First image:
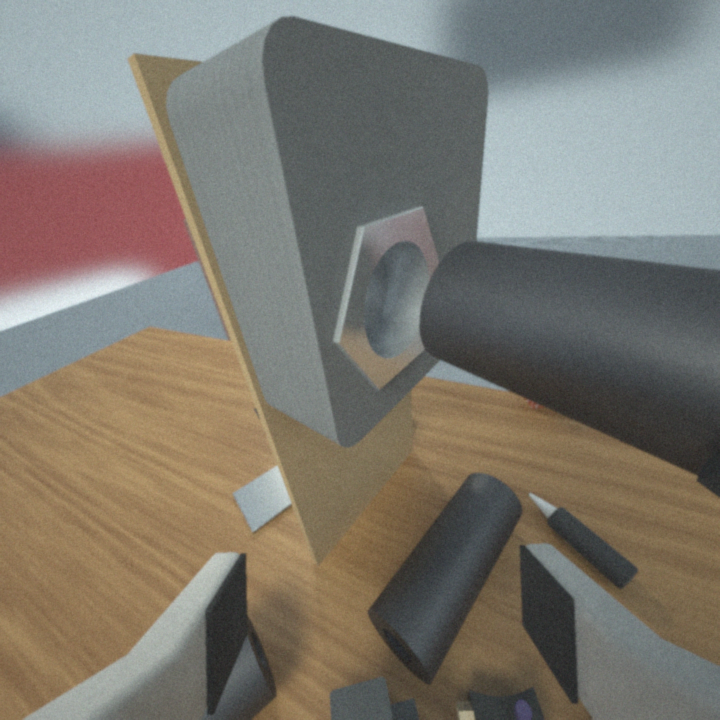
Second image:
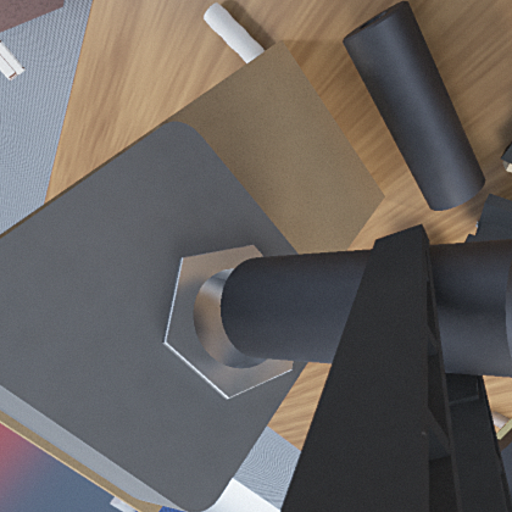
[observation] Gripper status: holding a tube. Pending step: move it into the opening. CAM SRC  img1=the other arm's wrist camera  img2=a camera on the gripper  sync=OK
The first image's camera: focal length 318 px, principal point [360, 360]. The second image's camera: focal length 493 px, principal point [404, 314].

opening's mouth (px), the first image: [400, 302]
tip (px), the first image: [459, 303]
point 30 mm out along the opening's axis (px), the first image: [483, 318]
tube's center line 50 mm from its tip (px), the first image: [653, 358]
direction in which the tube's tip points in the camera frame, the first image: [-0.63, -0.36, 0.69]
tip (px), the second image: [262, 307]
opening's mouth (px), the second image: [241, 318]
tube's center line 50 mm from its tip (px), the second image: [369, 308]
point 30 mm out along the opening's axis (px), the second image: [286, 308]
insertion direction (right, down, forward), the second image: [-0.77, 0.13, 0.63]
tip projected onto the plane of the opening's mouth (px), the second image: [233, 314]
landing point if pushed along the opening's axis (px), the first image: [406, 294]

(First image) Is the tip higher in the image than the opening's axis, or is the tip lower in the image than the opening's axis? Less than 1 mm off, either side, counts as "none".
higher

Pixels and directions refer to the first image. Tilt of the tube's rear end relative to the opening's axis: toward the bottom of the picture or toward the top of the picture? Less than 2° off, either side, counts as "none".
down

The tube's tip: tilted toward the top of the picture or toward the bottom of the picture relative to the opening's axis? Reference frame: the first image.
up

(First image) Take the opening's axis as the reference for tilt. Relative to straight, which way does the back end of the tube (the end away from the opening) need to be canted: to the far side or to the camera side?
Far side

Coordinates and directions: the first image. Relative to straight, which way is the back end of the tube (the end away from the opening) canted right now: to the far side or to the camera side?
Camera side

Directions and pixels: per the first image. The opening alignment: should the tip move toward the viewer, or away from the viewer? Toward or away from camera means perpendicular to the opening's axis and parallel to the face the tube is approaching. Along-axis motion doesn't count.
toward

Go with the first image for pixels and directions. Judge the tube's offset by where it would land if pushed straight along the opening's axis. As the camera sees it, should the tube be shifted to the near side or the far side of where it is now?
the near side
